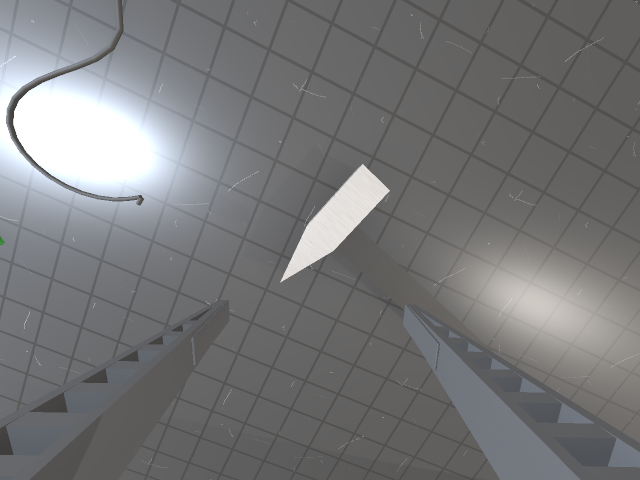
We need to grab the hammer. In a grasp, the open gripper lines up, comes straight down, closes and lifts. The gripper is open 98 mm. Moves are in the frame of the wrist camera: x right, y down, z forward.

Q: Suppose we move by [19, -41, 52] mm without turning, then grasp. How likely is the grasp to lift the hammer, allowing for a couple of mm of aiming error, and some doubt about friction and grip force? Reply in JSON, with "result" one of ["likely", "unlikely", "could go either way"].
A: {"result": "could go either way"}
